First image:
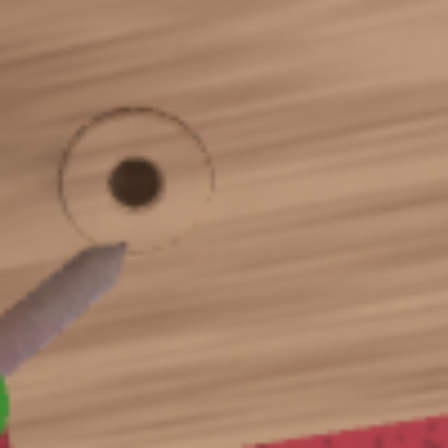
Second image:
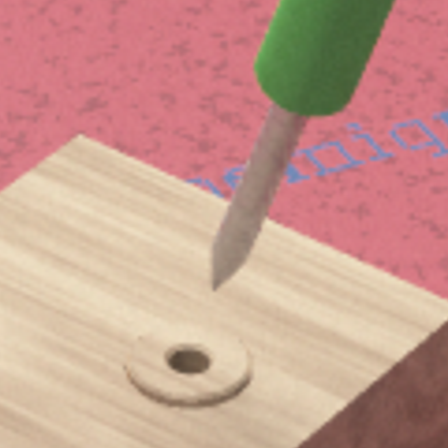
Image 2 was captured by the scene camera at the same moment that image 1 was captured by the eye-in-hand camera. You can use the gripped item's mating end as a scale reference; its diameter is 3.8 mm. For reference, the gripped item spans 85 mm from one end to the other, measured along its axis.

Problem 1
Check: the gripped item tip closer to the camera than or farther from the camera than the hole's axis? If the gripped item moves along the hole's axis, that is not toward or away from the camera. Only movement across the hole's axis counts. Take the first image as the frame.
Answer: Farther
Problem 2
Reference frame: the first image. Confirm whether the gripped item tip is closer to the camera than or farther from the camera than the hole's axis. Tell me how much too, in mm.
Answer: Farther, 3 mm
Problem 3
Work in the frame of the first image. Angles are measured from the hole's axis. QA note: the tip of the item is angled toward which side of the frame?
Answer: Right
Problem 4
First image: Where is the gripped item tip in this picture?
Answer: [124, 245]
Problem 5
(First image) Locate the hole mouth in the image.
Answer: [133, 185]
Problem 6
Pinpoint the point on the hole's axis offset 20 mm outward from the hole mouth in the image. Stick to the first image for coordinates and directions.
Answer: [115, 265]
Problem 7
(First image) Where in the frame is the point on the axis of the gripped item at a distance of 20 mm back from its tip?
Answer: [18, 334]
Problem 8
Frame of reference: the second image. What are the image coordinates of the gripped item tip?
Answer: [214, 288]
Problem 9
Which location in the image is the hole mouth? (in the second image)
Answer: [189, 358]
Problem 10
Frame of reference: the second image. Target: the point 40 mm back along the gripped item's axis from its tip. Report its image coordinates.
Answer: [328, 20]
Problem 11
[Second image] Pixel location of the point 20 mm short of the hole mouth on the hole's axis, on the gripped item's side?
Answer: [195, 193]
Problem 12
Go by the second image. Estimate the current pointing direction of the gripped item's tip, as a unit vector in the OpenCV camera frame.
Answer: [-0.26, 0.66, 0.70]
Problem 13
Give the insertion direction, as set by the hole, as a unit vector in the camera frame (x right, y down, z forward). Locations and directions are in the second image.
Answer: [-0.03, 0.83, 0.55]
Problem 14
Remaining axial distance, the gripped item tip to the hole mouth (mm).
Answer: 7 mm
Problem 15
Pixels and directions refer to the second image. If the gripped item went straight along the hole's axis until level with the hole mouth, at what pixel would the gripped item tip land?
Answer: [212, 348]
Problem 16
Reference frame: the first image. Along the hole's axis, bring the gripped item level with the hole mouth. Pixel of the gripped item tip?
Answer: [131, 216]
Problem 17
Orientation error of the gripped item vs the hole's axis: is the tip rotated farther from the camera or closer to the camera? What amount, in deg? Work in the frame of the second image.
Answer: Farther, 13.1 degrees
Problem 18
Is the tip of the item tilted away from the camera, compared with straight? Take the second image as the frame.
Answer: Yes
